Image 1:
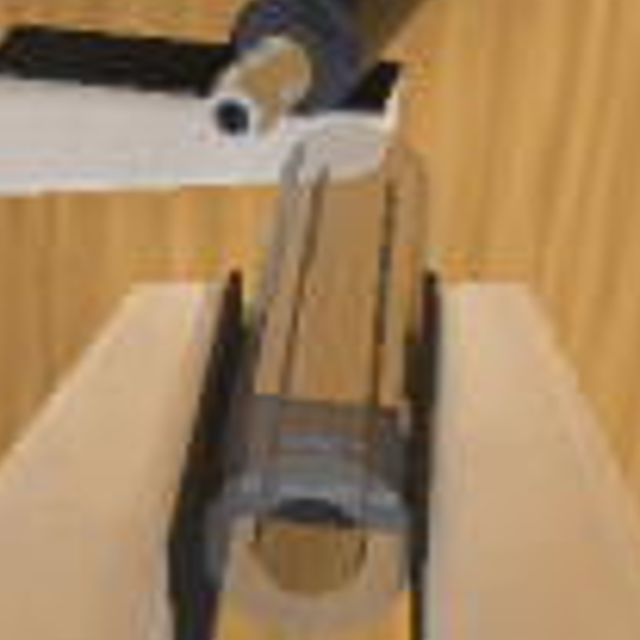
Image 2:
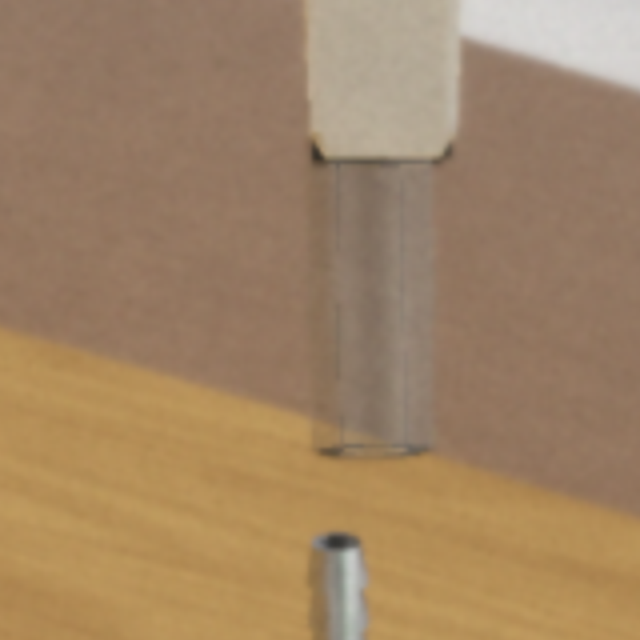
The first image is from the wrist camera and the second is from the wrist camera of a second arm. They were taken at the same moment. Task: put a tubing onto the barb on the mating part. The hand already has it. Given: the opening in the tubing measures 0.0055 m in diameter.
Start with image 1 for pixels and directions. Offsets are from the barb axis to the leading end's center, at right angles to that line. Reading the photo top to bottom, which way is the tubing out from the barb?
Toward the bottom
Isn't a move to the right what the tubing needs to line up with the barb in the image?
No
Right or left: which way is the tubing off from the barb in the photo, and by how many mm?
Right, 9.7 mm
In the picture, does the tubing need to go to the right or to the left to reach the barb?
It needs to go to the left.
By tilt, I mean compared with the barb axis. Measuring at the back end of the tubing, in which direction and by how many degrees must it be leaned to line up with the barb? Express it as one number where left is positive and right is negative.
+13°
